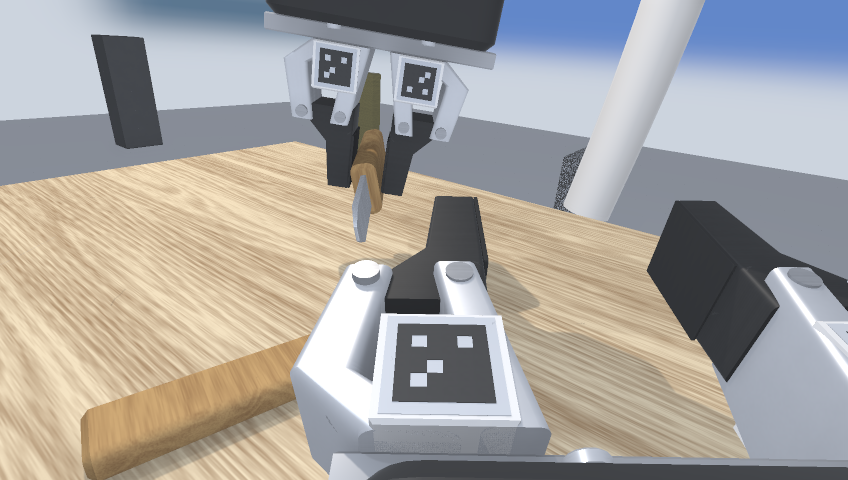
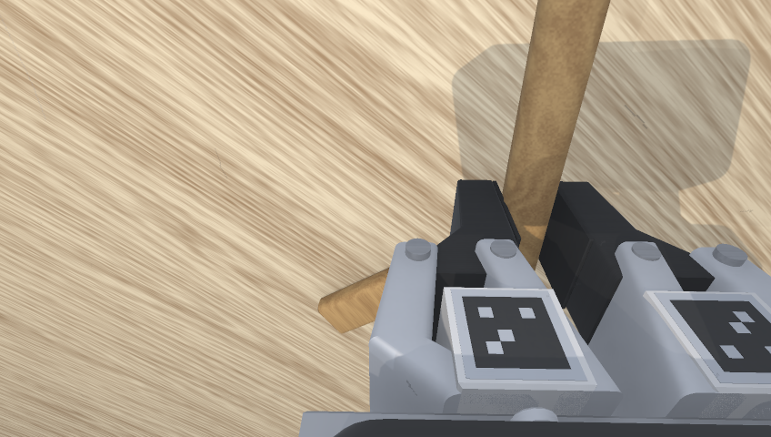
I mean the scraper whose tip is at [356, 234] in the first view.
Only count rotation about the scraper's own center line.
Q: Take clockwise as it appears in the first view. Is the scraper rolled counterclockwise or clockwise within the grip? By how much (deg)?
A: counterclockwise, 16°
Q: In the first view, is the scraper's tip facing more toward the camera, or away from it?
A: toward
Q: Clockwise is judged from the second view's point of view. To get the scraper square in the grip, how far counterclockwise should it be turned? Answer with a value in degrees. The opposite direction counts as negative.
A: 16
